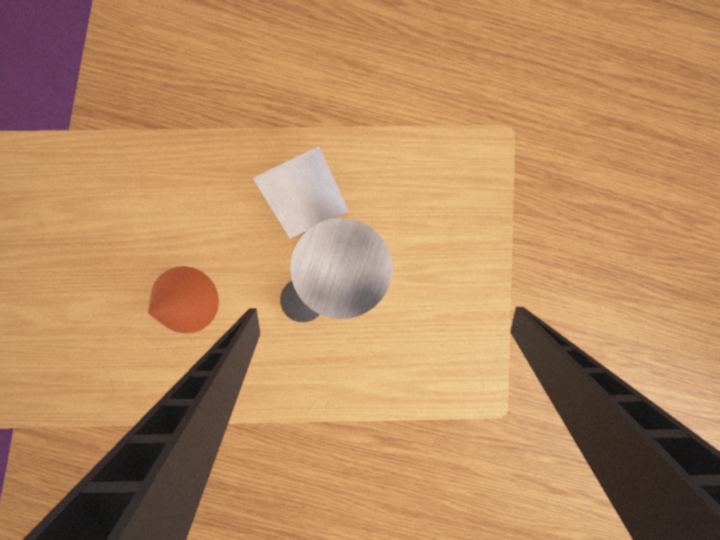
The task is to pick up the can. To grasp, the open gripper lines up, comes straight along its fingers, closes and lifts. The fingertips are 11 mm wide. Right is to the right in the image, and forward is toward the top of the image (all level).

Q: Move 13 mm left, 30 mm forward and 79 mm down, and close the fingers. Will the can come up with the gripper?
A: Yes

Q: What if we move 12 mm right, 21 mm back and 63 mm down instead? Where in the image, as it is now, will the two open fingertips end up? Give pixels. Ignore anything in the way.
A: (317, 330) and (480, 329)

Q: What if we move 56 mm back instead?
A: (263, 474) and (506, 472)

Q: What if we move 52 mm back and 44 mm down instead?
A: (287, 405) and (467, 403)

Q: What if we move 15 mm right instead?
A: (301, 321) and (555, 319)
